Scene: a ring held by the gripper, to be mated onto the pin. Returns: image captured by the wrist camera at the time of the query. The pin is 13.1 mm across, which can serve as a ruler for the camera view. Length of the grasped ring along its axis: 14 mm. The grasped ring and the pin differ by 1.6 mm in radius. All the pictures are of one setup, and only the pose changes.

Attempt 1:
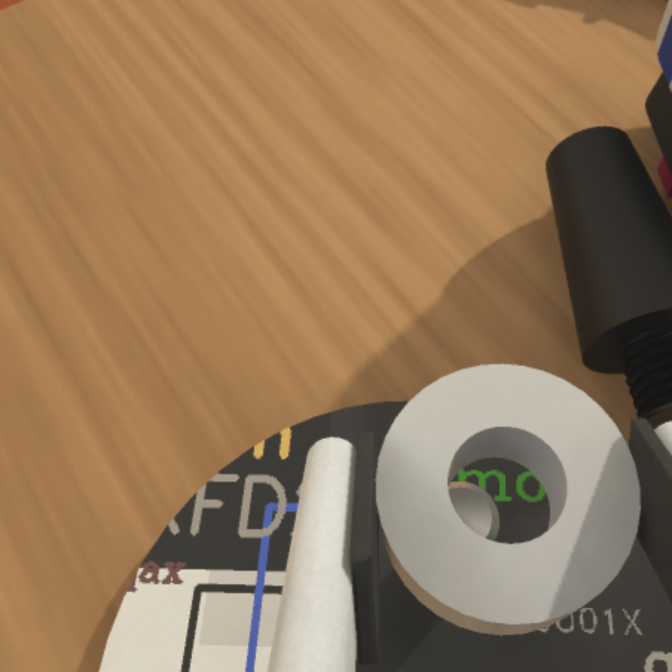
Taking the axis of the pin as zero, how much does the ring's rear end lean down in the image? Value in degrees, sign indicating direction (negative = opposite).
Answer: 0
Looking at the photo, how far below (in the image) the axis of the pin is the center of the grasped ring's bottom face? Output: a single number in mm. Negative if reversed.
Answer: 1.1
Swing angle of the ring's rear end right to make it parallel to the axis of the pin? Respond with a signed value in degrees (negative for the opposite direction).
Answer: 0
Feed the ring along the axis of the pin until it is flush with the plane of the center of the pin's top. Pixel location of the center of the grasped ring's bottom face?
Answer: [490, 524]

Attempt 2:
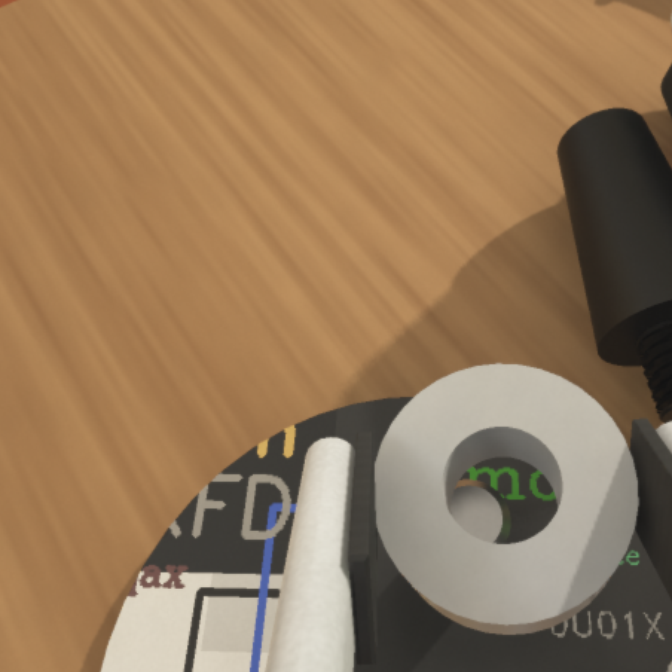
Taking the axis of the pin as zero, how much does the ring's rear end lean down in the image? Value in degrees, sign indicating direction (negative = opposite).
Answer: 0
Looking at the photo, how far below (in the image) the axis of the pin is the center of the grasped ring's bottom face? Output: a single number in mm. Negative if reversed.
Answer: -0.4
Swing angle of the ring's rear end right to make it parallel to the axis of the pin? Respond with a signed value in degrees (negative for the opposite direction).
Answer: 6
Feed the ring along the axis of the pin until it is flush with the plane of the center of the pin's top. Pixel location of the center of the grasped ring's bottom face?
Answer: [501, 514]
